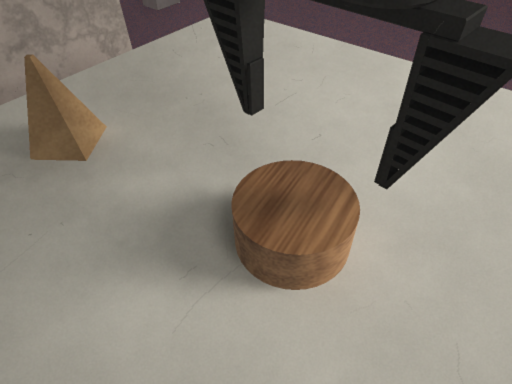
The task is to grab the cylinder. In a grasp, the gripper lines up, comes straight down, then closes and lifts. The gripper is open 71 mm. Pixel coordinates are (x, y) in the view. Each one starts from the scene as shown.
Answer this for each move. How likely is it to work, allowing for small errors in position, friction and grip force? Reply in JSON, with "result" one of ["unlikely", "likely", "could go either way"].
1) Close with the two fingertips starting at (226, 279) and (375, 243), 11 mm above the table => {"result": "could go either way"}
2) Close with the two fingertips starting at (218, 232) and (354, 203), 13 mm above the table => {"result": "likely"}
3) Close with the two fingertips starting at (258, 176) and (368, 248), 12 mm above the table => {"result": "likely"}
